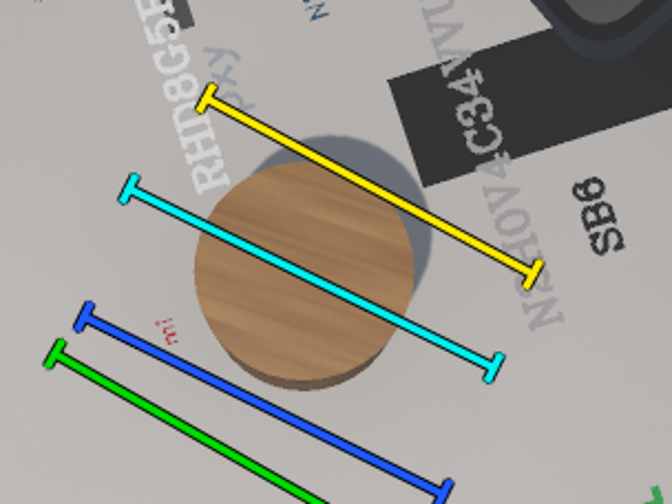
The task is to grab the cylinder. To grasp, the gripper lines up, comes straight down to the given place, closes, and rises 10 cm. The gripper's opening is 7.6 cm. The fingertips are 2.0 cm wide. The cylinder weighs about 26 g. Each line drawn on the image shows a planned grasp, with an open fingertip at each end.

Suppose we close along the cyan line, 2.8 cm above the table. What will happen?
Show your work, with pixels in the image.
Open fingertips: (128, 188) and (493, 367)
Way in: clear.
The fingers overlap it by 0.6 cm from their tips.
Width at the pads: 3.9 cm
Once gripped, the pads press on it head-on.
Weight: about 26 g
Center of mass: (303, 283), 0.0 cm horizontally from the middle of where it's gripped
The pads can hold that.
Answer: It's held firmly, and lifts cleanly.
